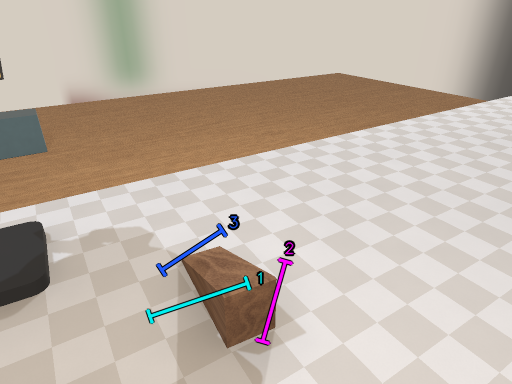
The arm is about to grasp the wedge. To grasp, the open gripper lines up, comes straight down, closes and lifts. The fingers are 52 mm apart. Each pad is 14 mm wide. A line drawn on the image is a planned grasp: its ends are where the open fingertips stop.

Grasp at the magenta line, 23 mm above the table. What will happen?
It slips out as the fingers close.
